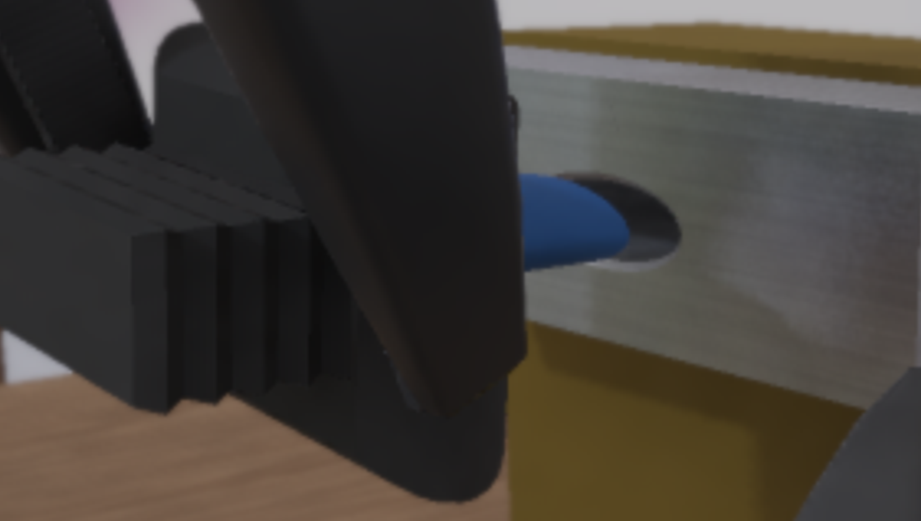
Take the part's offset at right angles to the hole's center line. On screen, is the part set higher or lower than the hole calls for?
higher
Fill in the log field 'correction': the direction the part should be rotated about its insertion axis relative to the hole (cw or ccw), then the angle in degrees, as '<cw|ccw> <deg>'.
ccw 3
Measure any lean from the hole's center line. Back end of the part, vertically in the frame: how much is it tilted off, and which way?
2°, up
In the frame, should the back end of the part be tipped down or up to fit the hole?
down
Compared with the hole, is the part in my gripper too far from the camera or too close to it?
It's too close to the camera.
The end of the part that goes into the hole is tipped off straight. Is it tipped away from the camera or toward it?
toward
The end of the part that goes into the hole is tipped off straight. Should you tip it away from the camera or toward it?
away
